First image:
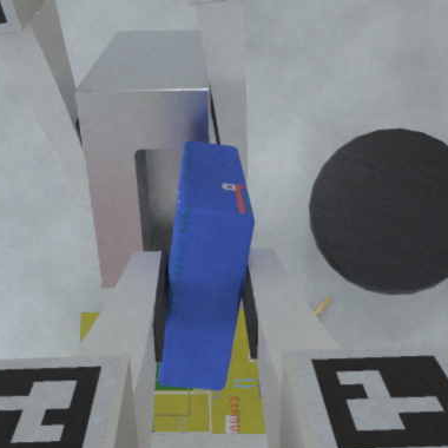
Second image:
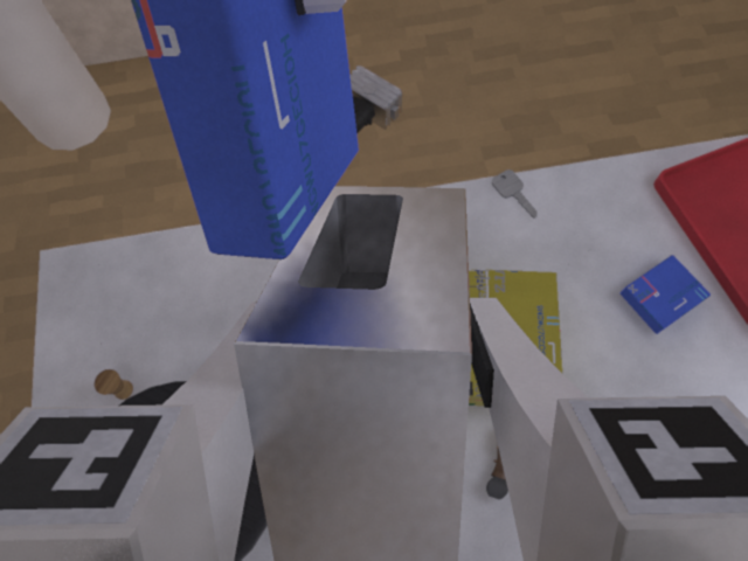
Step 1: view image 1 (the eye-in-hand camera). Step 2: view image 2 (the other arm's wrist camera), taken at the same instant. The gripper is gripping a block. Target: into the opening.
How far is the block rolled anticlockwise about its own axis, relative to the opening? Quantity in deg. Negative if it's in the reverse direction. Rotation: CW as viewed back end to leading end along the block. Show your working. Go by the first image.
Across its leading end, its midline runs from (178, 212) to (224, 218)
Matched to the opening, that would run from (178, 216) to (224, 214)
So it's rolled about 9° clockwise
Answer: -9
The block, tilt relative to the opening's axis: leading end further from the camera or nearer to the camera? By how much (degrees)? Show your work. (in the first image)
If it were straight, the block would be seen about 29° from end-on
It's seen about 22° from end-on
Its back end leans 29 - 22 = 7° nearer to the camera, so its leading end points further from the camera
Answer: 7° further
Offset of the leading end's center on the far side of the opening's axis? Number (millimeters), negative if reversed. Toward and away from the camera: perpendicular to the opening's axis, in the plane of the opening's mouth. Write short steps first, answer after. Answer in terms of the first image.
The first image: leading end at (201, 215), opening at (166, 216)
The second image: leading end at (293, 197), opening at (357, 234)
Let g be the gap along the axis, d the offset away from the first image's camera, and s the offset to the right in the first image
s ≈ 9.0 mm
In the first image it looks -1.7 mm out along the axis: 0.49 g + 0.87 d - 0.05 s = -1.7
In the second image it looks 6.8 mm out along the axis: 0.9 g + 0.41 d + 0.14 s = 6.8
Solving: g = 9.2 mm, d = -6.6 mm
Answer: -6.6
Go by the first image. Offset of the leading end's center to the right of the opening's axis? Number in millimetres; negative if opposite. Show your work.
Leading end at (201, 215), opening at (166, 216)
Gap along the axis ≈ 9.3 mm
Pushed straight in, it lands at (202, 198)
Its miss has a component of 33.8 px to the right
Scale that way ≈ 3.76 px/mm
Offset = 33.8 / 3.76 = 9.0 mm
Answer: 9.0
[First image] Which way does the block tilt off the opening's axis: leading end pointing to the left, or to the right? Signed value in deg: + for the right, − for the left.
-2
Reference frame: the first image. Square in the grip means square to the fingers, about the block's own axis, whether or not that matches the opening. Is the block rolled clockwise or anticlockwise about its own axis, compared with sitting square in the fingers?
clockwise
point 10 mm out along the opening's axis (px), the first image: (162, 234)
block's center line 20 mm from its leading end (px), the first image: (202, 249)
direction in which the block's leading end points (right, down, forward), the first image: [-0.03, -0.40, 0.91]
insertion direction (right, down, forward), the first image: [0.02, -0.51, 0.86]
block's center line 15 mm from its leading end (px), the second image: (276, 112)
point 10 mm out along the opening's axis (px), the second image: (354, 183)
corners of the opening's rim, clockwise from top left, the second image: (337, 193), (403, 194), (385, 290), (295, 286)
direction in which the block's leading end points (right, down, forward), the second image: [0.09, 0.80, 0.60]
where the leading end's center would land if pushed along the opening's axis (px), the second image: (298, 245)
